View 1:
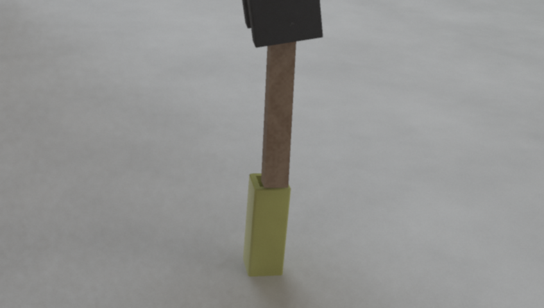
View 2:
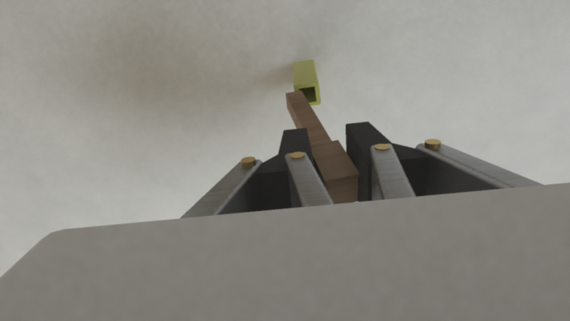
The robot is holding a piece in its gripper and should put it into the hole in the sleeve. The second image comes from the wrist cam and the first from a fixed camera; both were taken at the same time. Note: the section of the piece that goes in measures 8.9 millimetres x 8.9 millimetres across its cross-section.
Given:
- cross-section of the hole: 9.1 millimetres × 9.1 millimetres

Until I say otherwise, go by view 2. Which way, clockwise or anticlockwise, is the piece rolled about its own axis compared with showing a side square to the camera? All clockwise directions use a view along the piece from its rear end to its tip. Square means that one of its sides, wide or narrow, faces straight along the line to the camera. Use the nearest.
Clockwise
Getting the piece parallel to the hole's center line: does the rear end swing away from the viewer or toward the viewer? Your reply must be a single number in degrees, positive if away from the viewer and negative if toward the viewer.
0
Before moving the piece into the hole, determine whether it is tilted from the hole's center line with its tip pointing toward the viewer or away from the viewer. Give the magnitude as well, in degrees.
0 deg
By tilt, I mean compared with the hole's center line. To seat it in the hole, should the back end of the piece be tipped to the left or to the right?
left
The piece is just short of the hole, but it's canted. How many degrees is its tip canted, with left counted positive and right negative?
+11°
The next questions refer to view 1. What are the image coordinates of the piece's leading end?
(274, 184)
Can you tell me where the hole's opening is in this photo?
(269, 180)
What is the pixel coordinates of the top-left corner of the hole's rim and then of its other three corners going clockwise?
(255, 175), (279, 175), (284, 186), (260, 186)
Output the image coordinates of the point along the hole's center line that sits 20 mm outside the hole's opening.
(274, 132)
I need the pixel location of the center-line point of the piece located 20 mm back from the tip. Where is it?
(277, 131)
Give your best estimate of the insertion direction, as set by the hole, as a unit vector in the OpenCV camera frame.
[-0.08, 0.91, 0.41]
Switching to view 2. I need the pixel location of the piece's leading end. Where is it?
(294, 99)
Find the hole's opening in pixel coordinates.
(307, 95)
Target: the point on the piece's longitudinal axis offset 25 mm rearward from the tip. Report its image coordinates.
(304, 119)
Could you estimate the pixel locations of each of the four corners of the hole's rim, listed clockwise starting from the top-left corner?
(298, 88), (314, 86), (316, 101), (300, 103)
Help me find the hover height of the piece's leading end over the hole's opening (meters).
0.0024
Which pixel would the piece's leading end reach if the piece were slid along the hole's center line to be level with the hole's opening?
(294, 97)
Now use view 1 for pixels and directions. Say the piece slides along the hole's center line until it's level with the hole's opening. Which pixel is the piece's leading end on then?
(274, 190)
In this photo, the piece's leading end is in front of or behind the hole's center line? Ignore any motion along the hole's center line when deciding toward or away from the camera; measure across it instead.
In front
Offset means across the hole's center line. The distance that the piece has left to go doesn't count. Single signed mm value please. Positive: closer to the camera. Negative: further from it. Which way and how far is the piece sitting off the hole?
7.4
